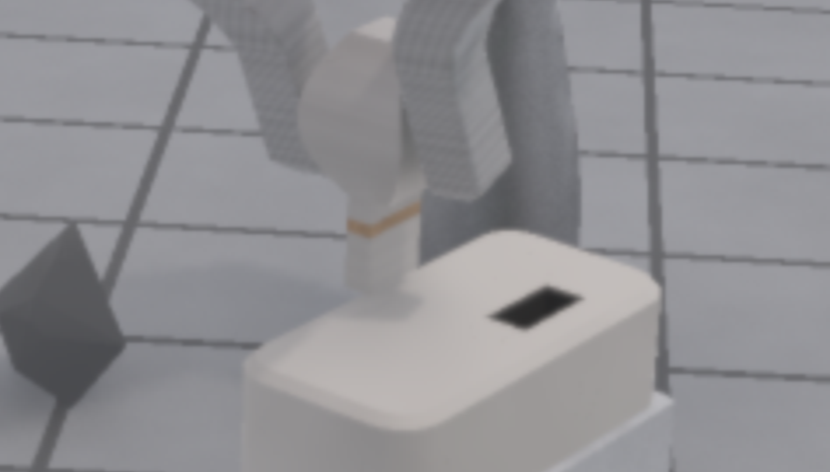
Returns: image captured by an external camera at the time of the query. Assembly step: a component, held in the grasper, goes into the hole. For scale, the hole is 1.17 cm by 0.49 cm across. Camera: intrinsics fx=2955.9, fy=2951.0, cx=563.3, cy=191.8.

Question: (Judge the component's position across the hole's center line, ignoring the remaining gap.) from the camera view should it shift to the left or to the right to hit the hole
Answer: to the right
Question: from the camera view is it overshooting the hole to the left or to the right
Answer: to the left
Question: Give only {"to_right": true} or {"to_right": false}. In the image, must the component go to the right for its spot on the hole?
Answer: {"to_right": true}
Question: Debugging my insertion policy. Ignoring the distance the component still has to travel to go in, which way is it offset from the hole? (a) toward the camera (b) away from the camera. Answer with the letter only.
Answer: b
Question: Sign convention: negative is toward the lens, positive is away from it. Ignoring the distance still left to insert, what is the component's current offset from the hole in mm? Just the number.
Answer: 2.4
